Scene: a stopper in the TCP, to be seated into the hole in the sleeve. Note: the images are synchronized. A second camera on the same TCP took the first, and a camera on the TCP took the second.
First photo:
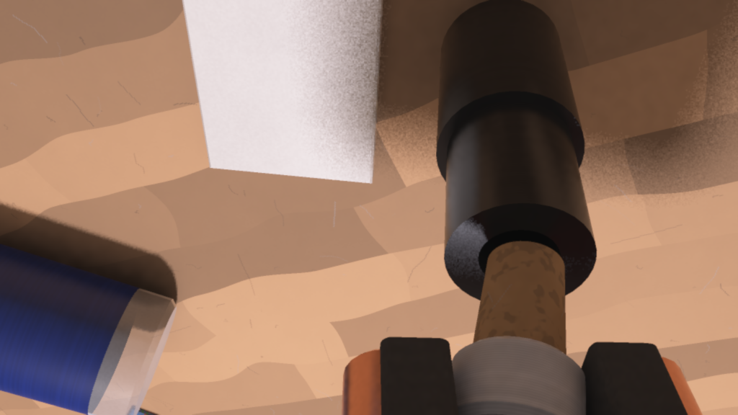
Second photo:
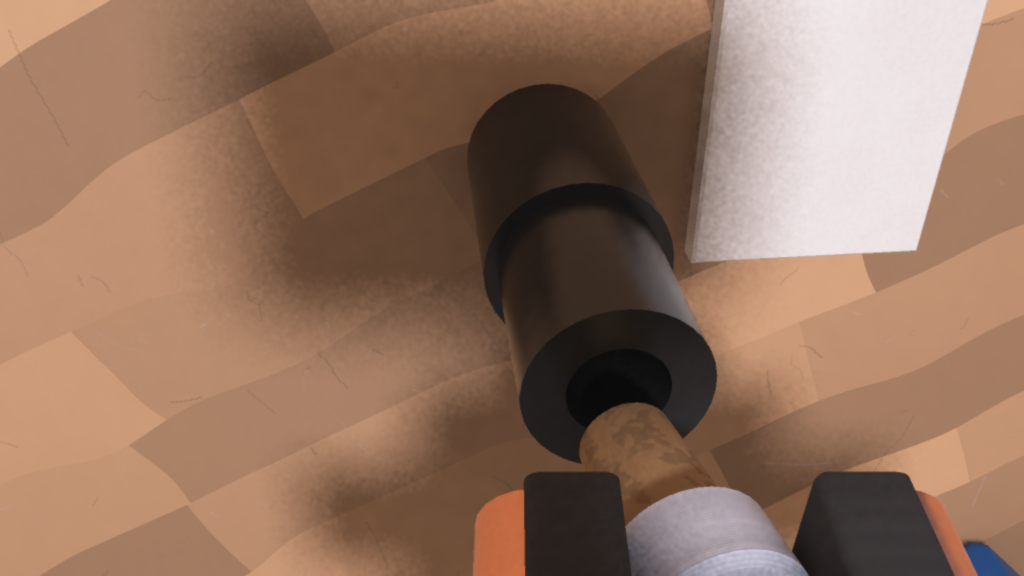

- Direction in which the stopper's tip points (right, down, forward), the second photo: [-0.22, -0.45, 0.87]
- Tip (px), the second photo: [626, 443]
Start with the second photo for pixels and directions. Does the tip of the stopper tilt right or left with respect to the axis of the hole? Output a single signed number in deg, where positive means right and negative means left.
-8.0
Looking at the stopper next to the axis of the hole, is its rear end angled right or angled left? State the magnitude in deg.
Right, 8.0°
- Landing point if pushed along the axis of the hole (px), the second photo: [617, 415]
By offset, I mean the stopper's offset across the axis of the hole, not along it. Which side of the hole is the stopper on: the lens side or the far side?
the far side
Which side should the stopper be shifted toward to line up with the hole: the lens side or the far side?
the lens side
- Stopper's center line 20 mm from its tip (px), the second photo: [697, 573]
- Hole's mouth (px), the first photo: [518, 259]
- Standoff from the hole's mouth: 4.7 mm
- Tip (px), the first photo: [525, 266]
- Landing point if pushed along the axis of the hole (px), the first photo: [523, 243]
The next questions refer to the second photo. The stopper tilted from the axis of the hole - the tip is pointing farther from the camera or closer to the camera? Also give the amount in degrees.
Farther, 3.1°
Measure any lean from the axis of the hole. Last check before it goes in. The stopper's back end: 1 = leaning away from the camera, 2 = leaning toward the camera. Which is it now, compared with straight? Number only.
2
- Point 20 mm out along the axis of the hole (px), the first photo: [529, 369]
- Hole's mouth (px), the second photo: [618, 392]
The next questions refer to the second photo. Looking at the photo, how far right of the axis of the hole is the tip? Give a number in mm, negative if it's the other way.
-1.0
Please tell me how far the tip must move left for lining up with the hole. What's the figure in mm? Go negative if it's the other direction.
-1.0
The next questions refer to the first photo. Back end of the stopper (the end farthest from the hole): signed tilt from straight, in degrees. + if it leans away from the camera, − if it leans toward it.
3.4°
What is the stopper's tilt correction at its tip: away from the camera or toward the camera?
The tip needs 3.4° away from the camera.
